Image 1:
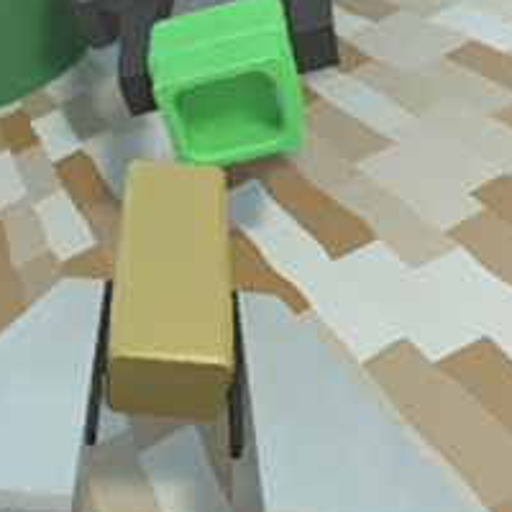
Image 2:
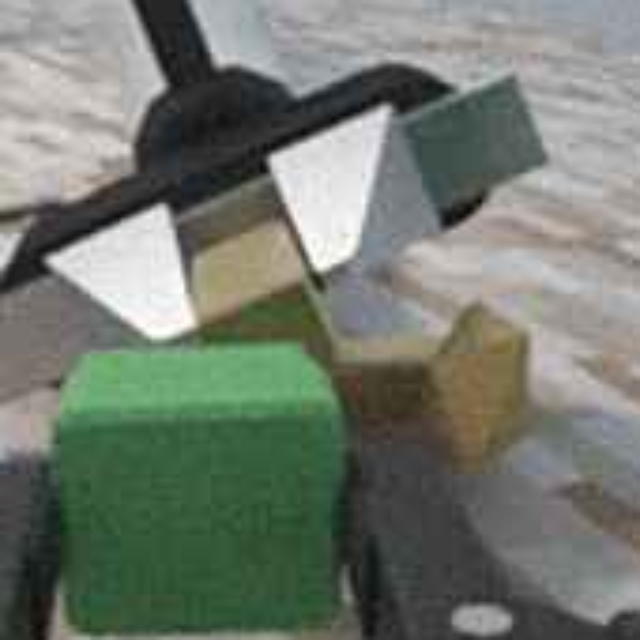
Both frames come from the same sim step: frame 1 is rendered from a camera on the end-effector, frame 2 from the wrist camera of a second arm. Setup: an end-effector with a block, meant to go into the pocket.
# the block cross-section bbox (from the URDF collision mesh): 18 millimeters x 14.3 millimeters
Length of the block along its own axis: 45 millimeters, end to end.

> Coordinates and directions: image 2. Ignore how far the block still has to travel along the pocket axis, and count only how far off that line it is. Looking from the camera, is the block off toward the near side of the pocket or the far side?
Near side

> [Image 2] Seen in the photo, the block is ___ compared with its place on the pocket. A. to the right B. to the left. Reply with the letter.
A

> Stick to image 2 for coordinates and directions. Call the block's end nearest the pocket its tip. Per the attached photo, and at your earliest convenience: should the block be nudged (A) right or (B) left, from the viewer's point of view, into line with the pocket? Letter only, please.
B
